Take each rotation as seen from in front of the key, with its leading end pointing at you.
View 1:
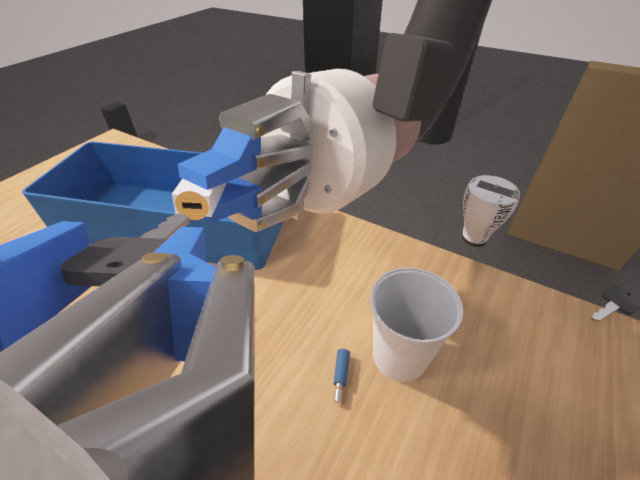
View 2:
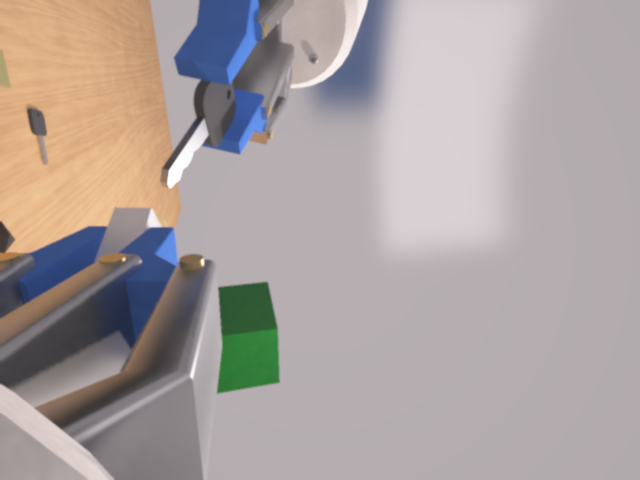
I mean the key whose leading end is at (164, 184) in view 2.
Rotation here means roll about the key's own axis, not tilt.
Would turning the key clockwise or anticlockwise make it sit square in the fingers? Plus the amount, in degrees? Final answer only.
0°
